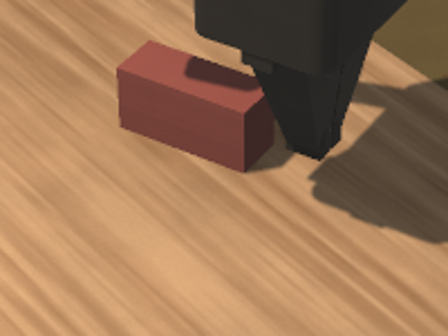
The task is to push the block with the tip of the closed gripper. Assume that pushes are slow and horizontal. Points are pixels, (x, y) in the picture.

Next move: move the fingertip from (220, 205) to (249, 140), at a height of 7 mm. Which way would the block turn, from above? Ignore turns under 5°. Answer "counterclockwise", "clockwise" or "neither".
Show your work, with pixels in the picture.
In the picture, it goes mostly up.
The center of mass is at (196, 105). Projected to the push's height, it's at (196, 122).
The push's line passes right of the center of mass.
Pushing up, right of the center of mass, turns it counterclockwise.
Answer: counterclockwise
